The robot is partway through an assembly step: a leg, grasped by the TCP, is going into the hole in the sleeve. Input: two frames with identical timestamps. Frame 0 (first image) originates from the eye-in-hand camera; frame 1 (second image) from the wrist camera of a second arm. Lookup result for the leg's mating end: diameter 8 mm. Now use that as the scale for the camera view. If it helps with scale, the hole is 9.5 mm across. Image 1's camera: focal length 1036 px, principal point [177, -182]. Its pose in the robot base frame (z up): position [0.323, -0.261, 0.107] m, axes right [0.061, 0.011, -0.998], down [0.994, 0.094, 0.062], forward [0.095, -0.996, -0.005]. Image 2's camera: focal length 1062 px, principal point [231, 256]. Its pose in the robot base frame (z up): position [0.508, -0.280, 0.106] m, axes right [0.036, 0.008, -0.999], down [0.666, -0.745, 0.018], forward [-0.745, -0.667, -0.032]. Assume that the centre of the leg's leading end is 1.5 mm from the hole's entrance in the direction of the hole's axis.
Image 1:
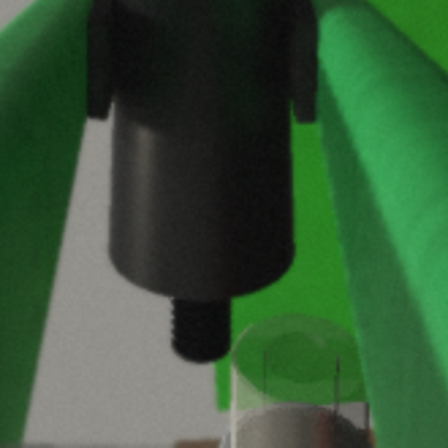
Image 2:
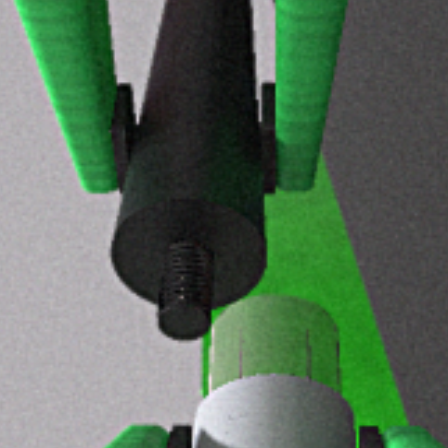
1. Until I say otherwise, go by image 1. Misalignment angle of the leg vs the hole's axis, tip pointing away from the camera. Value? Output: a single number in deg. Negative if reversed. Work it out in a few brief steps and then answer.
If it were straight, the leg would be seen about 53° from end-on
It's seen about 56° from end-on
Its rear end leans 56 - 53 = 3° away from the camera, so its tip points toward the camera
=> -3
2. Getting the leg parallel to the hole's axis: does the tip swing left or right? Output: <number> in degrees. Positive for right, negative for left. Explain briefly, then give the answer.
Tip at [201, 345]
30 mm back along its center line: [201, 122]
If it were straight, that would be at [202, 127]
The difference has a component of 1.4 px left
At about 8.12 px/mm, that's 1.4 / 8.12 = 0.2 mm
Its rear end leans asin(0.2 / 30) = 0° that way
=> 0
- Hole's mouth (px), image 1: [301, 356]
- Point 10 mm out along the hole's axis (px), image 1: [303, 285]
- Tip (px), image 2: [183, 324]
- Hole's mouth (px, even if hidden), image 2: [274, 333]
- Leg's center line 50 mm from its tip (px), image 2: [200, 114]
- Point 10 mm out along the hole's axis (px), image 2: [274, 281]
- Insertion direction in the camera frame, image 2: [-0.03, 0.72, -0.69]
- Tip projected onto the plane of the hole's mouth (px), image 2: [183, 332]
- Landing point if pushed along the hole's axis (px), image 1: [201, 356]
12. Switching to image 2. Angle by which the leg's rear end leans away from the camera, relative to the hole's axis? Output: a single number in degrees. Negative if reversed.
3
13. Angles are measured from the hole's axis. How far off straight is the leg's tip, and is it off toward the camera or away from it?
3°, toward the camera
